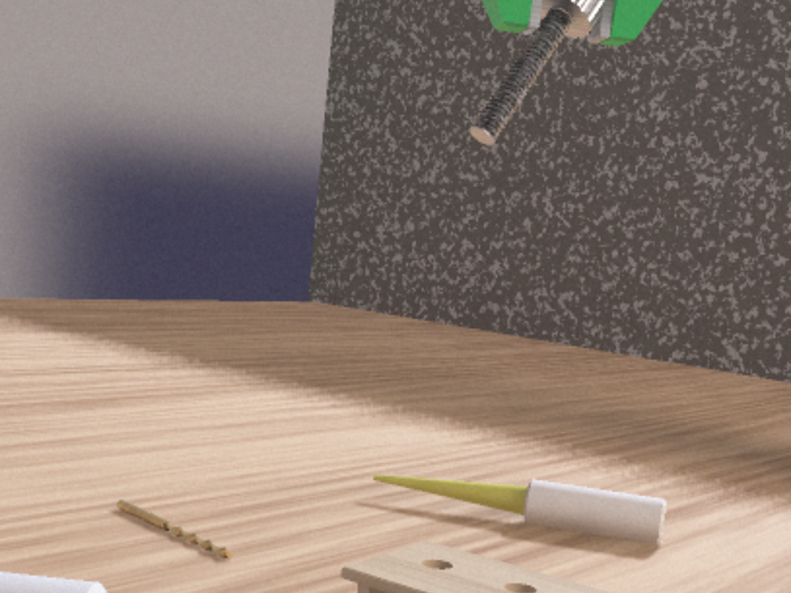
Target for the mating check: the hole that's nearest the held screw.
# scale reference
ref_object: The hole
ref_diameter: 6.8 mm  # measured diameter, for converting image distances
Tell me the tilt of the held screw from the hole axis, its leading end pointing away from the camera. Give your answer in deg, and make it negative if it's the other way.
-21
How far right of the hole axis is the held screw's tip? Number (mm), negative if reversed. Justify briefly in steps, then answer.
Leading end at [481, 136], hole at [437, 564]
Gap along the axis ≈ 91.1 mm
Pushed straight in, it lands at [436, 562]
Its miss has a component of 1.1 px left
Scale that way ≈ 4.65 px/mm
Offset = 1.1 / 4.65 = 0.2 mm
Final answer: -0.2
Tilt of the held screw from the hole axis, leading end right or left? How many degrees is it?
26 deg left
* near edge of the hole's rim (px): [436, 568]
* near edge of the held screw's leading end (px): [483, 131]
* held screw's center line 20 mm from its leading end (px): [530, 62]
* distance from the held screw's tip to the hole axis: 1.3 mm
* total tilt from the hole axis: 33 deg
